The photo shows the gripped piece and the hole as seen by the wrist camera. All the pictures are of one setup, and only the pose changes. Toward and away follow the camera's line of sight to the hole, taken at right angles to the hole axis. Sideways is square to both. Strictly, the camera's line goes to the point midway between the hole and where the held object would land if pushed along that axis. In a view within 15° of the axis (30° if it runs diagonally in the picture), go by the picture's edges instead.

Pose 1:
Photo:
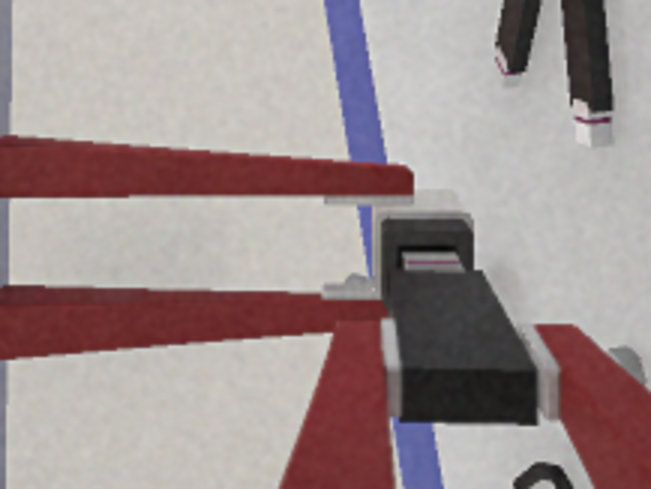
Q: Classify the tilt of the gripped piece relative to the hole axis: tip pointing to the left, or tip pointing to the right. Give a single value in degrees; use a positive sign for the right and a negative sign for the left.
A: 0.0
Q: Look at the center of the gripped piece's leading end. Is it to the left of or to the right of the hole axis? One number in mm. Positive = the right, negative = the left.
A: 0
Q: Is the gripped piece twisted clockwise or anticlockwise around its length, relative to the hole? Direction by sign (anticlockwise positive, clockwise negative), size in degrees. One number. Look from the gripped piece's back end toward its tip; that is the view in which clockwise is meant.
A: 0.0
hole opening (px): (428, 269)

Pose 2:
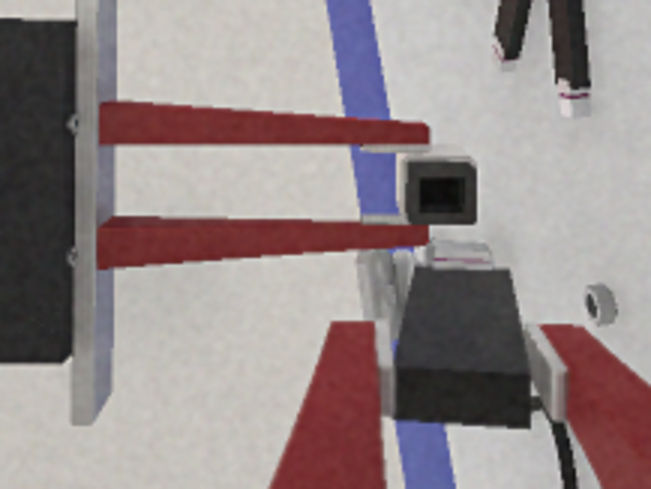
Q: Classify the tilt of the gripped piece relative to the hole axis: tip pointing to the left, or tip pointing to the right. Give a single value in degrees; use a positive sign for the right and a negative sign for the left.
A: +6.5
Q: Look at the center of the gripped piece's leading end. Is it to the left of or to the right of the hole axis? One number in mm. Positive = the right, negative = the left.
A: -2
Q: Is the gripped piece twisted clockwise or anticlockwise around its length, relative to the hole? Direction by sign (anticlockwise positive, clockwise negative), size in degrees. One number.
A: 0.0
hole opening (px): (442, 195)

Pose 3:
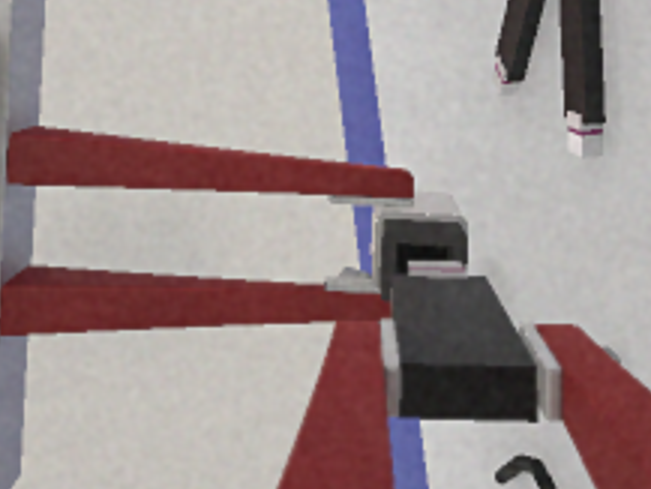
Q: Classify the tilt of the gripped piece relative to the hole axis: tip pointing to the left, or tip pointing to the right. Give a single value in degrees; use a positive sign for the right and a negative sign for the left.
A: +1.0
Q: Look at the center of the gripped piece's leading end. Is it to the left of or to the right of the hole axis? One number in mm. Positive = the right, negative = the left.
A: +1
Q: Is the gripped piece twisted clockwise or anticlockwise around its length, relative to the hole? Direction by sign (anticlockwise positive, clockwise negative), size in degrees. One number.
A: +2.4
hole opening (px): (424, 267)

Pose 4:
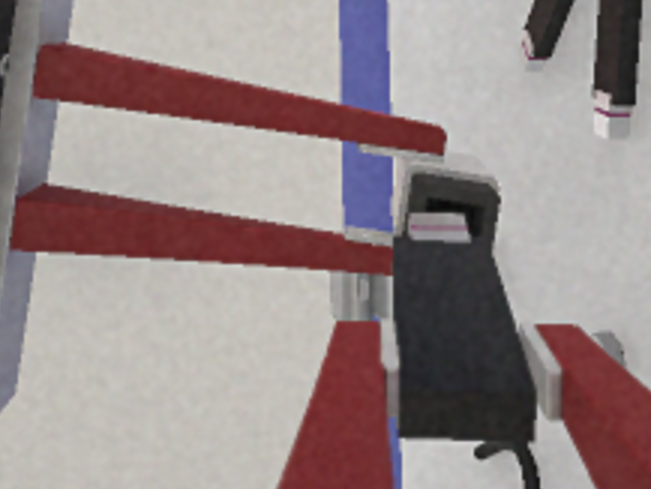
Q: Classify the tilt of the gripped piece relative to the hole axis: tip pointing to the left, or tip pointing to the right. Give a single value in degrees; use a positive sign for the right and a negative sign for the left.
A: +1.0
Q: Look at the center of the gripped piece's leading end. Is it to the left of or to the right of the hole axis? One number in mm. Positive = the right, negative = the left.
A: -4
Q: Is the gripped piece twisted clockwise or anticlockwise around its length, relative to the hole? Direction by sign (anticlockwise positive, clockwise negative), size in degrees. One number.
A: +8.3
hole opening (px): (452, 224)

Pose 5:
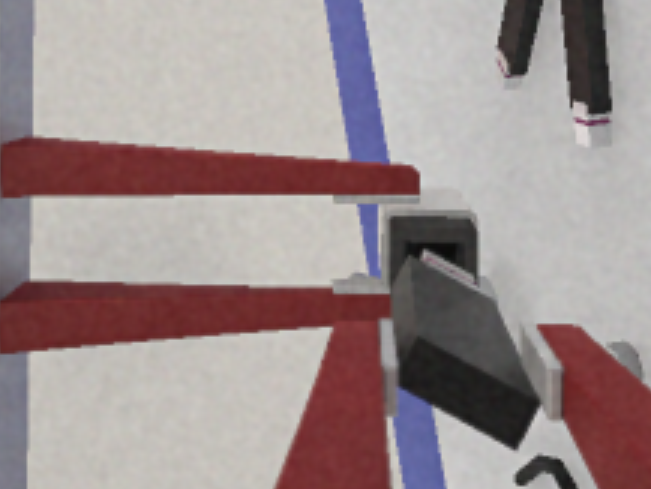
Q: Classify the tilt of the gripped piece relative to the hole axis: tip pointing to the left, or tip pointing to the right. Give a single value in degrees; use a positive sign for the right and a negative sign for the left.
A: +1.9
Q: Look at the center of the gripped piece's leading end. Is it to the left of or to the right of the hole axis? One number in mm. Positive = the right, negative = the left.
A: 0
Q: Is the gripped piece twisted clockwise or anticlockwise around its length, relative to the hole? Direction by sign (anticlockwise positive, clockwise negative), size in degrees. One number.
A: -26.9
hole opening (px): (434, 264)

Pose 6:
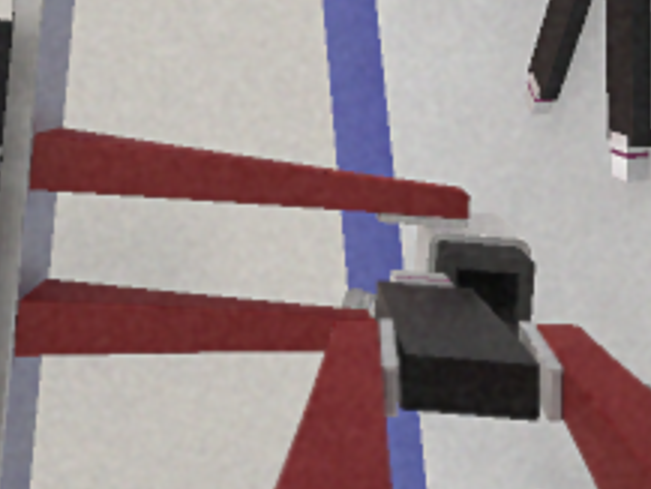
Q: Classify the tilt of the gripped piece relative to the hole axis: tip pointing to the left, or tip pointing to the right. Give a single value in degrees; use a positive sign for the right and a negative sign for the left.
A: -3.4
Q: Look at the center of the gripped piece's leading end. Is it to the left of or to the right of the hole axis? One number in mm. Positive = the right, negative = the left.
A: -12
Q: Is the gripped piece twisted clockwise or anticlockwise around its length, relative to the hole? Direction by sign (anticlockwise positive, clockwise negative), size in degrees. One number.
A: -0.2
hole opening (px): (486, 295)

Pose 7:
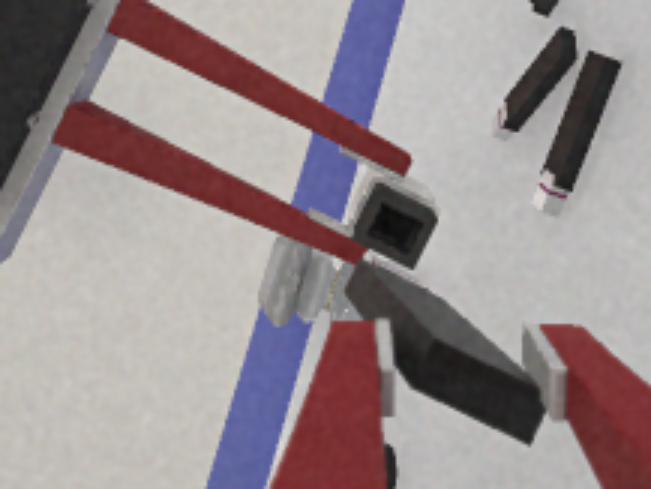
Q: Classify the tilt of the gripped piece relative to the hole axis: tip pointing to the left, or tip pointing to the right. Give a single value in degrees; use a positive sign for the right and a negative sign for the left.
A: -10.3
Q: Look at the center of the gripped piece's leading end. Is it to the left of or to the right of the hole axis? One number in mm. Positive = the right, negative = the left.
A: -5
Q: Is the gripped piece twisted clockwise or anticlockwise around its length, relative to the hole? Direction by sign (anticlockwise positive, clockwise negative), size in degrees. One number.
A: -0.8
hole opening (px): (395, 229)

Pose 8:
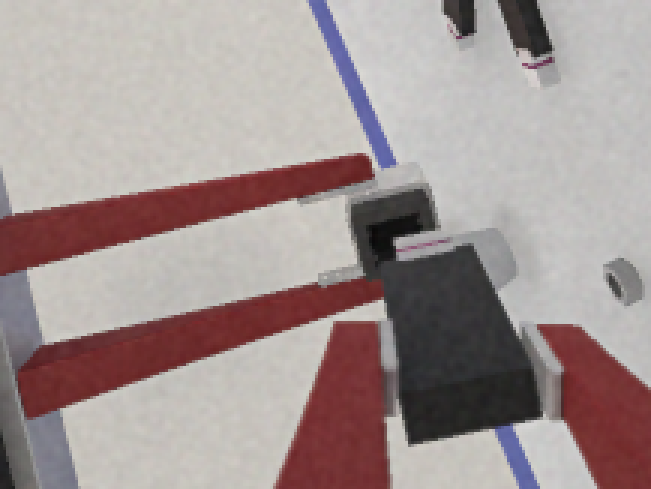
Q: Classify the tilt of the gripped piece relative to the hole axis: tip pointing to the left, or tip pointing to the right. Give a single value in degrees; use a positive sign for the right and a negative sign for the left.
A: -0.9
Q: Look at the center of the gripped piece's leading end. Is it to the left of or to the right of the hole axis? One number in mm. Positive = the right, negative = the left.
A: +4
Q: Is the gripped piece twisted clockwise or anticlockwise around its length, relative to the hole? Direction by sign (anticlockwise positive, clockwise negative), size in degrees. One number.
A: -1.5
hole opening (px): (397, 239)
